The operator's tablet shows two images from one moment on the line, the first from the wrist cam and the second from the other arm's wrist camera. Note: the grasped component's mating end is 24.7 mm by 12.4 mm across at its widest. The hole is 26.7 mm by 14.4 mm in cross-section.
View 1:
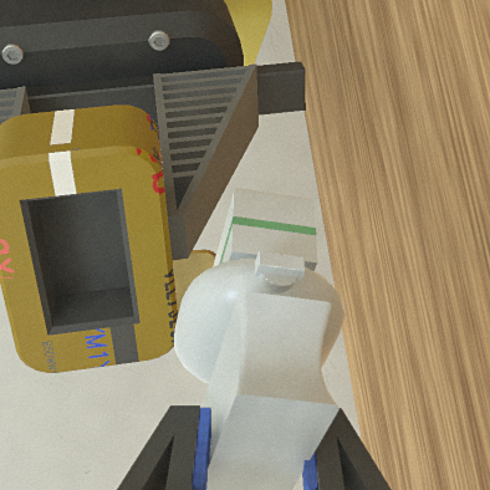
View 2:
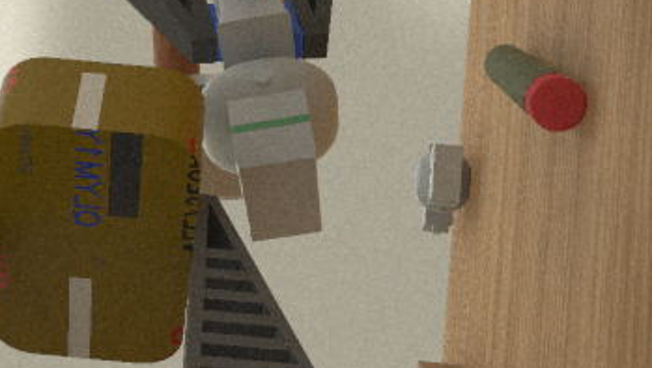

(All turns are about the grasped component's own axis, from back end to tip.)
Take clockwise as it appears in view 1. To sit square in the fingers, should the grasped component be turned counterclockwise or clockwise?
counterclockwise
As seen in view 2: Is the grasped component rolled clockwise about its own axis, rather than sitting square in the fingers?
no
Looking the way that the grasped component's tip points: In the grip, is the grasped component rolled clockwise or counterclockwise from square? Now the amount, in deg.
clockwise, 11.4 deg
